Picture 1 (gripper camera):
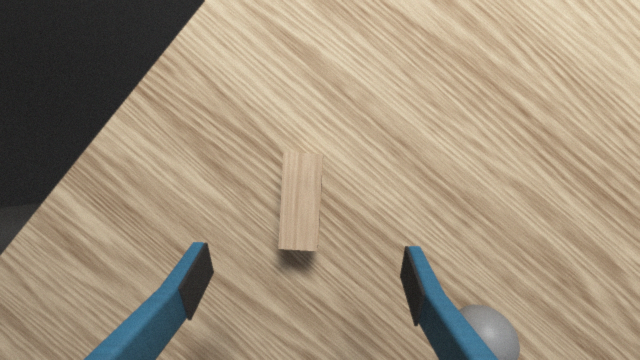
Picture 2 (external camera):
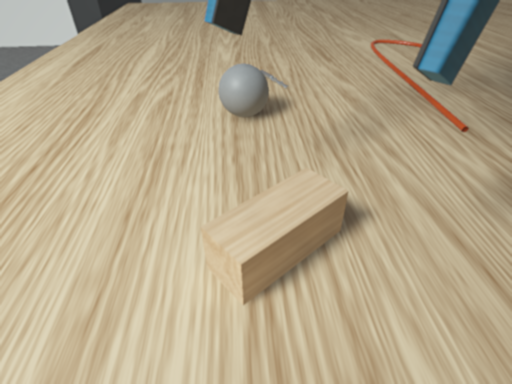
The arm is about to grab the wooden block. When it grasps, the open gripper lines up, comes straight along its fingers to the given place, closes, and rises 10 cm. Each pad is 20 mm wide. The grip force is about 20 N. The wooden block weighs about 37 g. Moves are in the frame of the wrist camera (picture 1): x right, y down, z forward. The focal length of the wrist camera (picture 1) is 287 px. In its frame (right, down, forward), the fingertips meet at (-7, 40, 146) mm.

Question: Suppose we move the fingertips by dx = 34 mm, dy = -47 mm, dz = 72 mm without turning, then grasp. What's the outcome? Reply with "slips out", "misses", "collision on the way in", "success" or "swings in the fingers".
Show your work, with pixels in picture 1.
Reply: Open fingertips: (291, 170) and (419, 171)
Their height above the table: 23 mm
Way in: a finger hits the wooden block at (286, 188).
Answer: collision on the way in
